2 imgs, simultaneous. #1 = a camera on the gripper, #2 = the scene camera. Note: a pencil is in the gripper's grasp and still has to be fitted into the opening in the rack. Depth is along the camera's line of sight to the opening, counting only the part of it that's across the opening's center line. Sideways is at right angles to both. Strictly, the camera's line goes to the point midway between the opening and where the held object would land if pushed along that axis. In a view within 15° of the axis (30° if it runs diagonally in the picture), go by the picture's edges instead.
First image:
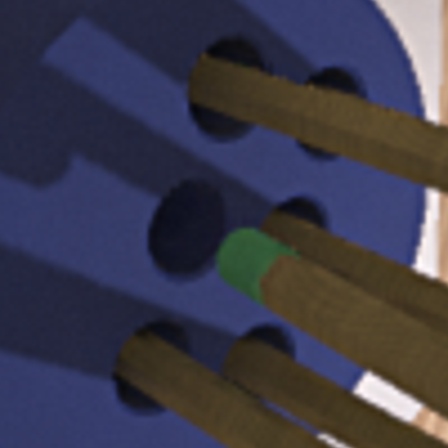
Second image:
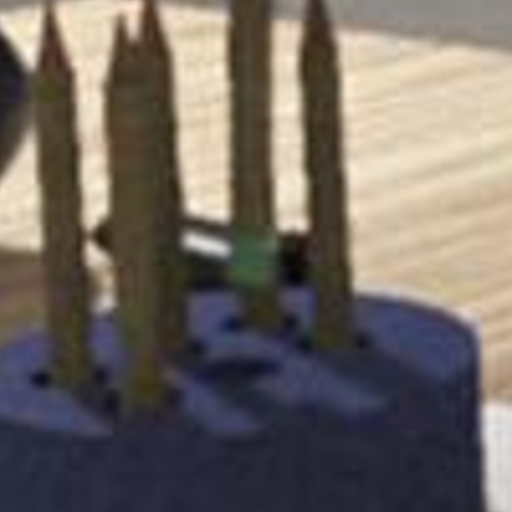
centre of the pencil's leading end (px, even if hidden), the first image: (237, 254)
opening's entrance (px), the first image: (191, 230)
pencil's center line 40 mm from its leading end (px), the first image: (424, 365)
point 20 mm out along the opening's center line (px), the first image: (269, 269)
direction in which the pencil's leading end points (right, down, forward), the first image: [-0.71, -0.33, 0.62]
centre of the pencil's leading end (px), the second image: (249, 282)
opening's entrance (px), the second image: (241, 368)
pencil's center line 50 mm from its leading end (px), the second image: (251, 37)
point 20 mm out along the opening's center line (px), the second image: (235, 272)
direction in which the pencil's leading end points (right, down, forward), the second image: [-0.02, 1.00, 0.08]
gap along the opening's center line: 19.2 mm
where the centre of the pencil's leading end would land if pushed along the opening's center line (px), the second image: (254, 376)
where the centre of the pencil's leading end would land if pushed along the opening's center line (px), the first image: (163, 217)
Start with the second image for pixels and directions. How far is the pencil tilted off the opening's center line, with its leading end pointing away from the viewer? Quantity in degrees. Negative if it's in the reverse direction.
0.5
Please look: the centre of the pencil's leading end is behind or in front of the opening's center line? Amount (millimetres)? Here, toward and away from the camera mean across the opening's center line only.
in front, 6.4 mm
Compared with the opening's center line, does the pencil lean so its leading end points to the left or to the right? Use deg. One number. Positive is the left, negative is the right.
3.6
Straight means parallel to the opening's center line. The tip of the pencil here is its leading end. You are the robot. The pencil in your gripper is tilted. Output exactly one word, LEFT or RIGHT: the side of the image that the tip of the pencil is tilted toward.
LEFT
